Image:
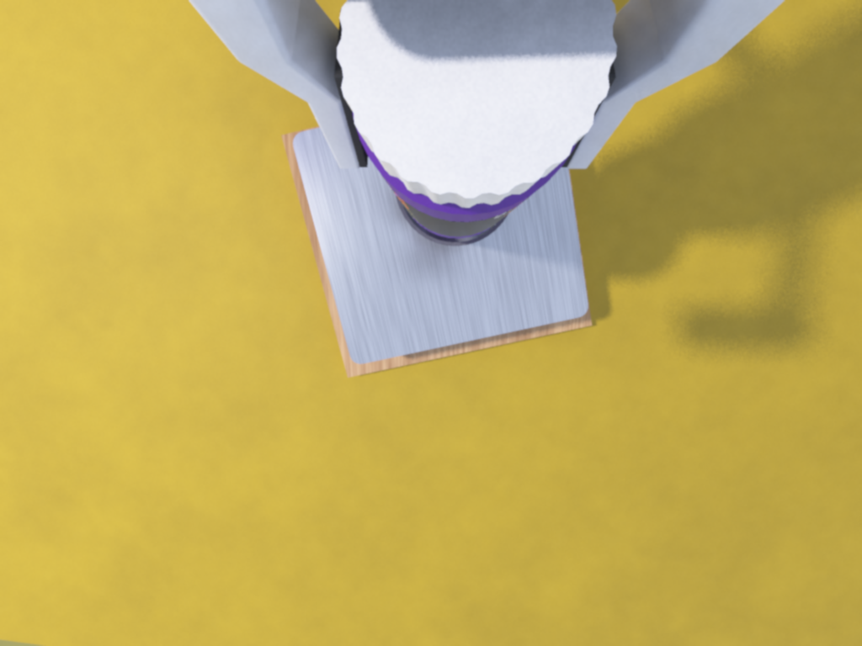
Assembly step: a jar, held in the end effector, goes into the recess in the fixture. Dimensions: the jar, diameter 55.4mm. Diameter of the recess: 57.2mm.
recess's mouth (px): (455, 183)
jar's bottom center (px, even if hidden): (457, 177)
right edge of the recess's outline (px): (513, 183)
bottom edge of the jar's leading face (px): (456, 234)
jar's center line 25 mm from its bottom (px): (459, 161)
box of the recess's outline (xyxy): [398, 121, 513, 241]
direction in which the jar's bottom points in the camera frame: [0.04, -0.17, 0.98]
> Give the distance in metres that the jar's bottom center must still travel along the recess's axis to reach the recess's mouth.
Unclear from nearly end-on: probably 0.0040 to 0.0230 m. A side view would help.
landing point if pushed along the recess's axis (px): (455, 183)
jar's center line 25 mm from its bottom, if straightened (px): (462, 161)
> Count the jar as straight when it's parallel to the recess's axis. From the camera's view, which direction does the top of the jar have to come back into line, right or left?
Right
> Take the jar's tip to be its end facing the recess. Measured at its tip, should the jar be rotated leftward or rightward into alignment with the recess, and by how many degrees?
Leftward, 2°
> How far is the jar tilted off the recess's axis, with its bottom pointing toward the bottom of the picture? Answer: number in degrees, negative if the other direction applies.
0
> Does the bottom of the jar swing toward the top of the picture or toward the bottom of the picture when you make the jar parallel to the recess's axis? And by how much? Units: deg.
0°
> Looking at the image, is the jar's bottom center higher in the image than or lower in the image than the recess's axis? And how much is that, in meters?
0.0000 m
